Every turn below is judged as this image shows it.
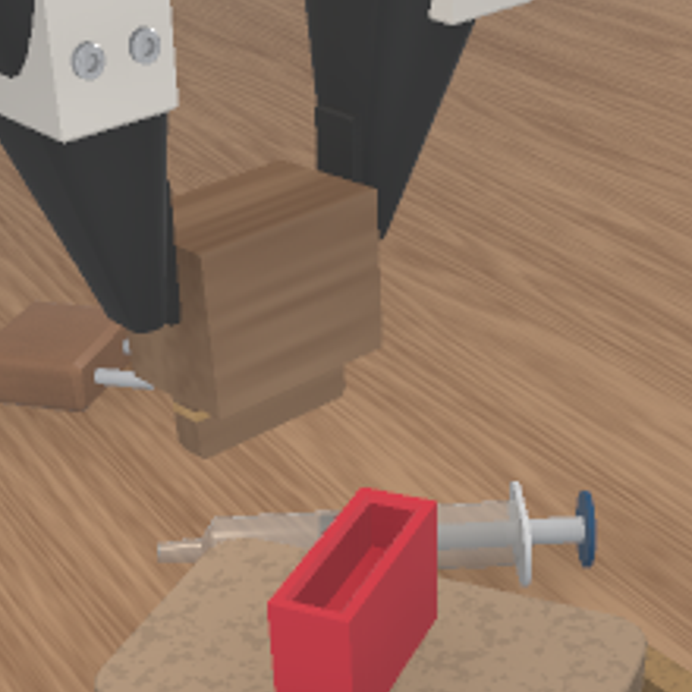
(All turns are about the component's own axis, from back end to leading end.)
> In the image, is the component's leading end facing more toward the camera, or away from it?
Away

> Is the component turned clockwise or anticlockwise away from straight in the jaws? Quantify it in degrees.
1° clockwise
